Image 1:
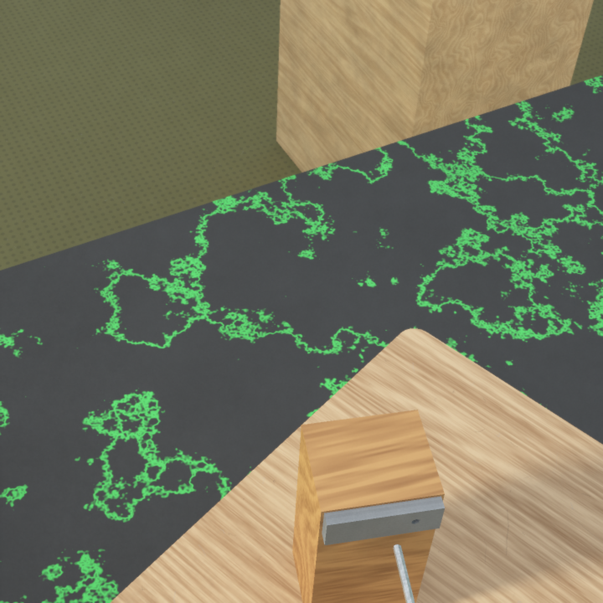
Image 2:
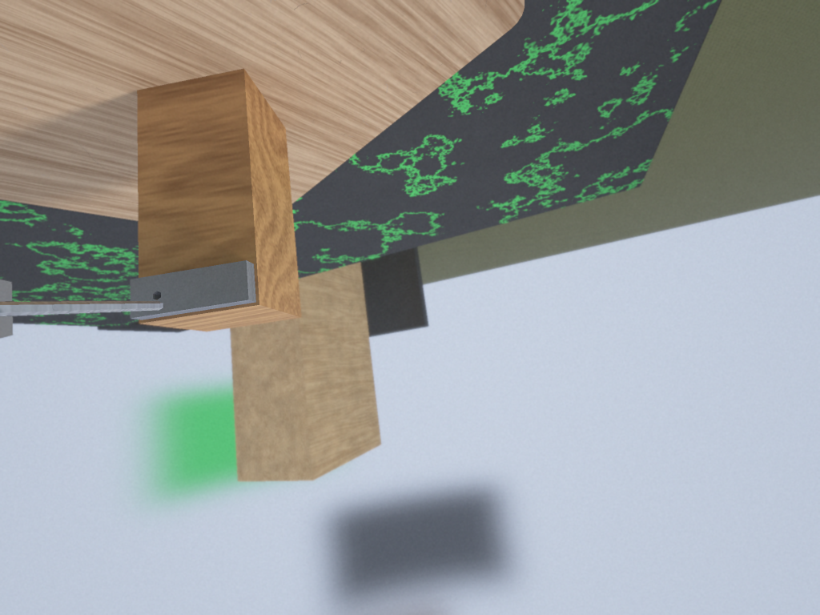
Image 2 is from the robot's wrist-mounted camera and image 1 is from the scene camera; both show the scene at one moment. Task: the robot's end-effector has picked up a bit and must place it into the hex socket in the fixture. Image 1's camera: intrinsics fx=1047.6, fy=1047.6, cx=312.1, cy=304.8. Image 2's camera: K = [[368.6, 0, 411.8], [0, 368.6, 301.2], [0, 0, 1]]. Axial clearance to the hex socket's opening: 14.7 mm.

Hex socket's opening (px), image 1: [415, 521]
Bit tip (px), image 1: [396, 546]
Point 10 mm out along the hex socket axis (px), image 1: [421, 542]
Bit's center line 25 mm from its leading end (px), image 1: [409, 596]
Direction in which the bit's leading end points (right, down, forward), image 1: [-0.13, -0.61, 0.78]
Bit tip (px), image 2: [159, 305]
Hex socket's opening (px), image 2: [156, 295]
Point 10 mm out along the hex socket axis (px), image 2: [136, 291]
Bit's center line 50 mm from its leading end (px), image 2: [12, 308]
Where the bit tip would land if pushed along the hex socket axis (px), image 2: [187, 310]
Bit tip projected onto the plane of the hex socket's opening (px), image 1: [388, 515]

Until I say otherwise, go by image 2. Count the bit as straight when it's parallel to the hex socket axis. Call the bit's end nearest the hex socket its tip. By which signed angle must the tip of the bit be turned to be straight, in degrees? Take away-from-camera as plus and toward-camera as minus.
-7°

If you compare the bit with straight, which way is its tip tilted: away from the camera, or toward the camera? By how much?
Away from the camera, 7 degrees

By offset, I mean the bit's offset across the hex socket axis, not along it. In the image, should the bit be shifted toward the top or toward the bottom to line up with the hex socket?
Toward the top

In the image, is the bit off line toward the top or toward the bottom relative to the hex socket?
Toward the bottom

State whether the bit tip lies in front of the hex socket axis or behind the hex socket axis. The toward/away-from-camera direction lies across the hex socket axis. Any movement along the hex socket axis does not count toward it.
In front

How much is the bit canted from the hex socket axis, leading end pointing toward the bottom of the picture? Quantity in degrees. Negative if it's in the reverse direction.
-8

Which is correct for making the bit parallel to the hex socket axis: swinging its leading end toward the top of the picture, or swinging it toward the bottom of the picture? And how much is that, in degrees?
Down, 8°

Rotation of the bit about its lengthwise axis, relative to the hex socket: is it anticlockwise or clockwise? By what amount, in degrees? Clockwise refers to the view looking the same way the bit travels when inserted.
Unclear from this view: somewhere between 19° clockwise and 13° anticlockwise. I'd look again from closer, or from another side.
